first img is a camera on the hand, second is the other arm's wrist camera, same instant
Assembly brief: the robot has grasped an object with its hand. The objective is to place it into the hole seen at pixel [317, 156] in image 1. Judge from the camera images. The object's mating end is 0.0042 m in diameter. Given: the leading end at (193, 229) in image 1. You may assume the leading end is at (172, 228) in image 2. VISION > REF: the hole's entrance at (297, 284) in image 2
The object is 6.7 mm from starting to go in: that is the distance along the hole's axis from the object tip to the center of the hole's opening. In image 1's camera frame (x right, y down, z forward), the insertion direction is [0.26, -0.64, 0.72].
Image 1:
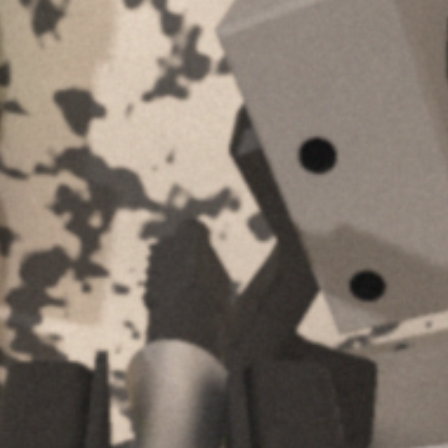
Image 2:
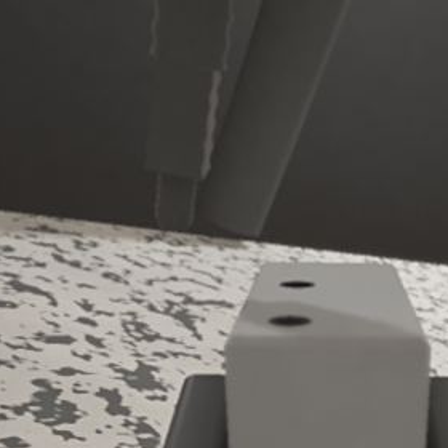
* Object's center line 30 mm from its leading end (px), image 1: (180, 398)
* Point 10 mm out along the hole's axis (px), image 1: (301, 198)
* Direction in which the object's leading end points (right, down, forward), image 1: [0.04, -0.67, 0.74]
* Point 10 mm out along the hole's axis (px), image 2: (296, 200)
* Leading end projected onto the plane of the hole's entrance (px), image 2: (177, 285)
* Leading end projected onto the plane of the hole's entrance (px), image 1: (207, 201)

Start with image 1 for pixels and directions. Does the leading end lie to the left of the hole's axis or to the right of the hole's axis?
Left

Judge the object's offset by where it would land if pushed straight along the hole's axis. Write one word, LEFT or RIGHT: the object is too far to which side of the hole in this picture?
LEFT

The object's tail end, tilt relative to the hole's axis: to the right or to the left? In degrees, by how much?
Right, 12°

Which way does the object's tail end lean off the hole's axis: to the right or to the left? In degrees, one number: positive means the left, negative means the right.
-12

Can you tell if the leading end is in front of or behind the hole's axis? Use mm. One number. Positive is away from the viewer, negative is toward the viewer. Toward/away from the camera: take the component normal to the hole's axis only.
11.2

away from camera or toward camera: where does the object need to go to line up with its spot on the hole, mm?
toward camera, 11.2 mm
